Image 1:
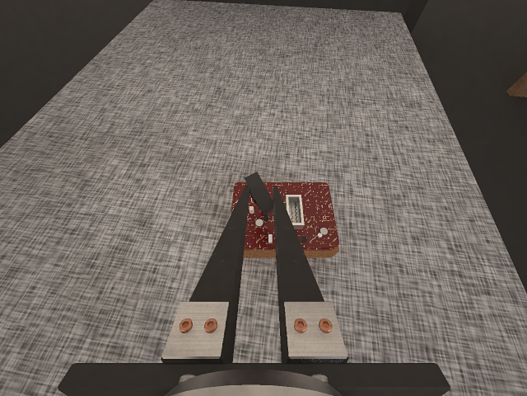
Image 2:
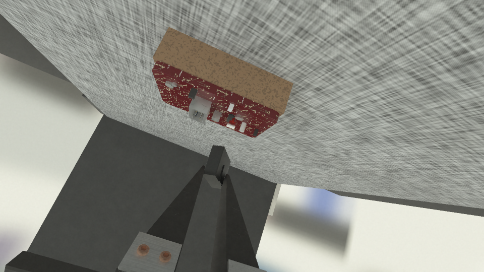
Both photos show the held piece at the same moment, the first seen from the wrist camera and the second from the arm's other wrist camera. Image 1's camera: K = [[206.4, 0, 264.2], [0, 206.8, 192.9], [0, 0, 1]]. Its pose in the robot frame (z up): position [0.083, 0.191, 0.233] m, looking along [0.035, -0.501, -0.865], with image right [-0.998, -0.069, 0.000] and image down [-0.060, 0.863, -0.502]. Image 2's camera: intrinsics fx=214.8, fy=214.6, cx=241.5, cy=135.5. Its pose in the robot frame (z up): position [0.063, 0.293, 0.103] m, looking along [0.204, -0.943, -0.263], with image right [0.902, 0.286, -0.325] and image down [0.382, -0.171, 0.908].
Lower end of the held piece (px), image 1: [260, 198]
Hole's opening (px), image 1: [294, 209]
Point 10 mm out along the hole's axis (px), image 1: [296, 204]
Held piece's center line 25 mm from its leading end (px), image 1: [259, 192]
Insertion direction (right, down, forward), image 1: [0.00, 0.50, 0.86]
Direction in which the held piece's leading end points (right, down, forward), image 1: [0.02, 0.23, 0.97]
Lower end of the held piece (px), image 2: [222, 153]
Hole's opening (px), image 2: [197, 116]
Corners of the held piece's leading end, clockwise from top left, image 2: [212, 144], [224, 146], [231, 161], [220, 160]
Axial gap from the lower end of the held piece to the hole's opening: 24.2 mm
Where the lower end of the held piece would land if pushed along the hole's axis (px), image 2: [231, 129]
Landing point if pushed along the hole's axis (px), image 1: [261, 210]
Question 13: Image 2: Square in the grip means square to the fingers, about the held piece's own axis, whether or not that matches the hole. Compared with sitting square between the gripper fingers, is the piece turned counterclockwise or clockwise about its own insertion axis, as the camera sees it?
Counterclockwise
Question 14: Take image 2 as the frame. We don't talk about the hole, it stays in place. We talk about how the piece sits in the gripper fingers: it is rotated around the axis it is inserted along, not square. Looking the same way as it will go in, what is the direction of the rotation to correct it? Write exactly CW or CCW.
CW
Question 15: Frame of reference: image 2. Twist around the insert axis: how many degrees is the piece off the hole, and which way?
27°, counterclockwise
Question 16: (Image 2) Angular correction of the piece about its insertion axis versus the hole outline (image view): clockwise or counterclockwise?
clockwise
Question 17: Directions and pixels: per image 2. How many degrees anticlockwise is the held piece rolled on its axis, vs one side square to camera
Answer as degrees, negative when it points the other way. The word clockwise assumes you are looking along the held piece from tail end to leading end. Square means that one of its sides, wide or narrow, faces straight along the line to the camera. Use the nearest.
21
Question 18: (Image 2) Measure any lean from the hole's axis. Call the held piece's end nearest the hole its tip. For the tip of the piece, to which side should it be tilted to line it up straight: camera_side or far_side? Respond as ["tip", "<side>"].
["tip", "camera_side"]
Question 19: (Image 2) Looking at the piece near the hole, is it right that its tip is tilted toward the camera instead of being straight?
No
